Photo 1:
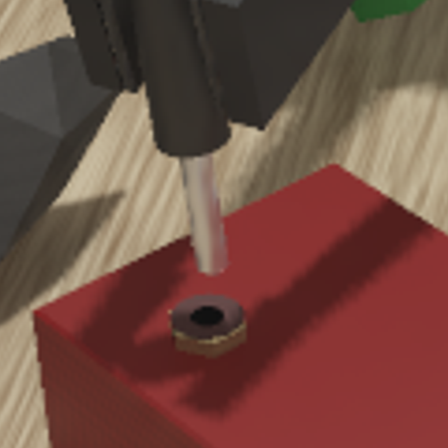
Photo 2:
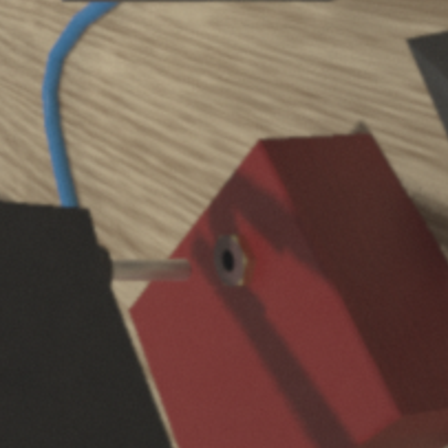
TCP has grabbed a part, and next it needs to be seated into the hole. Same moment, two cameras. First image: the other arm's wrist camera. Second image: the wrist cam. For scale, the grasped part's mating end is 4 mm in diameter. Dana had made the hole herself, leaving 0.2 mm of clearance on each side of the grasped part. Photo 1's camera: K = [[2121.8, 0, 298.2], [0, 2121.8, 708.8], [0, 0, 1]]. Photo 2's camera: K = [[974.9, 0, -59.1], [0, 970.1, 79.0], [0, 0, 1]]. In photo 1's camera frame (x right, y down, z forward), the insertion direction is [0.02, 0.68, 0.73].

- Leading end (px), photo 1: (213, 268)
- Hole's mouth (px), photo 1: (207, 316)
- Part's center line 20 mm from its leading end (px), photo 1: (190, 122)
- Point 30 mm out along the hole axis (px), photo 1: (193, 104)
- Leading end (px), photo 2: (187, 269)
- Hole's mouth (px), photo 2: (228, 260)
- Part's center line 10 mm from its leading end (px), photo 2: (140, 269)
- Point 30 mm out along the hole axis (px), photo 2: (81, 274)
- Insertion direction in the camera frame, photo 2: [0.95, -0.02, 0.30]
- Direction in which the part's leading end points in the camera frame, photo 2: [0.94, 0.06, 0.33]
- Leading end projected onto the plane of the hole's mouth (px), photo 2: (225, 266)
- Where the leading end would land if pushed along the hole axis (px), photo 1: (216, 321)
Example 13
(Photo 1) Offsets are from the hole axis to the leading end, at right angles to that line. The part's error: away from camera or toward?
Toward the camera.
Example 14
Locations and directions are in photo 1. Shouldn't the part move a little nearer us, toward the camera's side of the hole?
No
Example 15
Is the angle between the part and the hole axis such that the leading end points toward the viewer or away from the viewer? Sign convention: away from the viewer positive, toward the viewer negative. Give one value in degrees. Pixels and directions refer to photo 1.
-2
